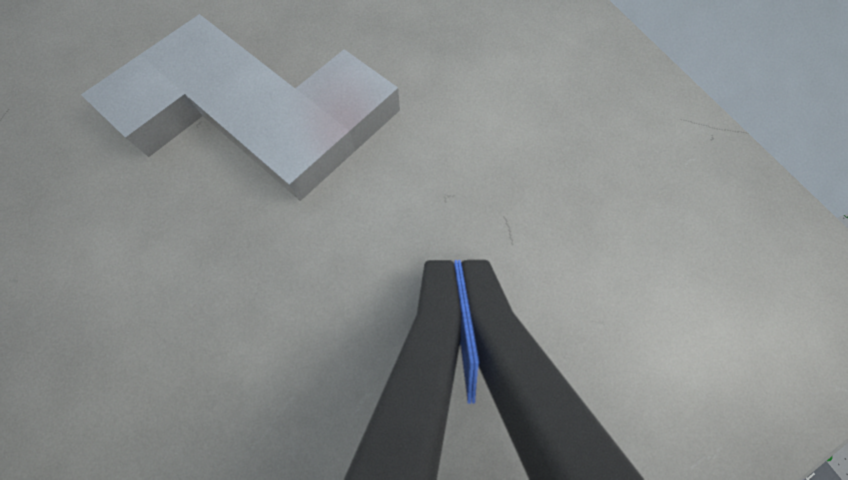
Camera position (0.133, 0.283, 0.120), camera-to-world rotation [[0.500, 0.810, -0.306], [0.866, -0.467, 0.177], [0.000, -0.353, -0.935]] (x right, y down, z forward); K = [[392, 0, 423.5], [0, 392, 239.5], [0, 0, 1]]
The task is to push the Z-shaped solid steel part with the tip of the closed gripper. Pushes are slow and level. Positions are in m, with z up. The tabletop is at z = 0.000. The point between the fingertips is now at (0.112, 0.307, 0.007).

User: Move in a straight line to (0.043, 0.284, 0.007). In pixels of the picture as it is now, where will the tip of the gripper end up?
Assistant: (292, 140)

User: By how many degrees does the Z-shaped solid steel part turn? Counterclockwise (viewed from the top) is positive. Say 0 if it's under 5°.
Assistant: 0

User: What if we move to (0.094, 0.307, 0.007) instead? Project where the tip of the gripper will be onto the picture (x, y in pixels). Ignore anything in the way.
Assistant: (426, 228)

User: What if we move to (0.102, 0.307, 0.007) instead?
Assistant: (440, 251)

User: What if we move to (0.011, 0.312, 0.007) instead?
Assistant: (328, 46)
